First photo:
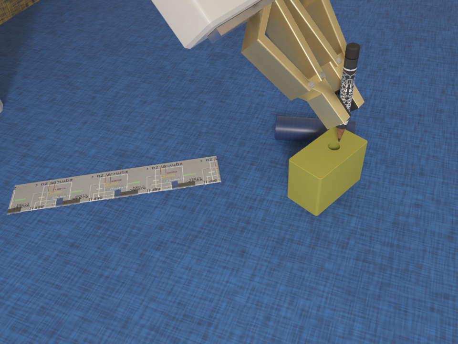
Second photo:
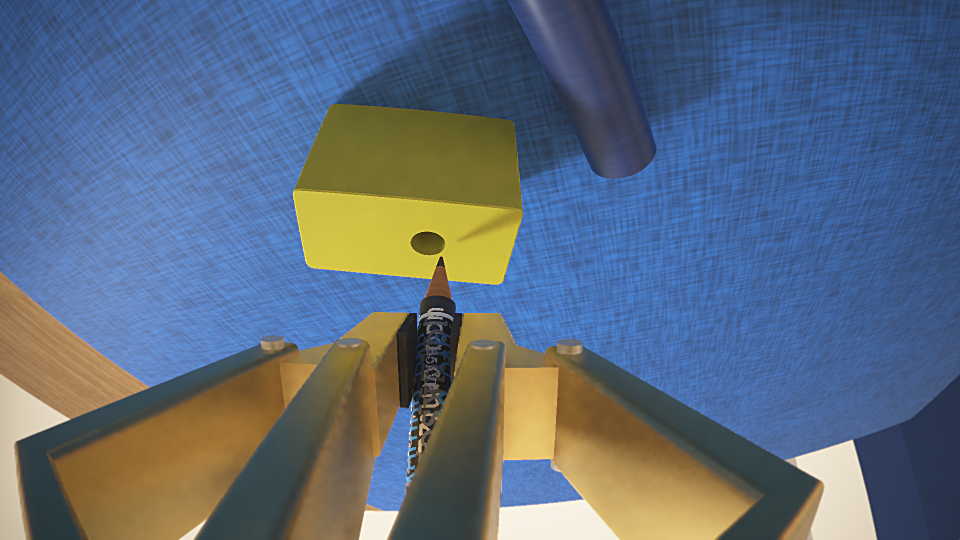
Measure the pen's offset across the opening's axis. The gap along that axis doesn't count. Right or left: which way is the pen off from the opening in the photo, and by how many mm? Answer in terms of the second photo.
Right, 4 mm
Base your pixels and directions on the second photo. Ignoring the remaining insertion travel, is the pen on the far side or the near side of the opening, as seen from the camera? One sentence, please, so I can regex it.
It is on the far side.
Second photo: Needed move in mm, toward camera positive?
1 mm
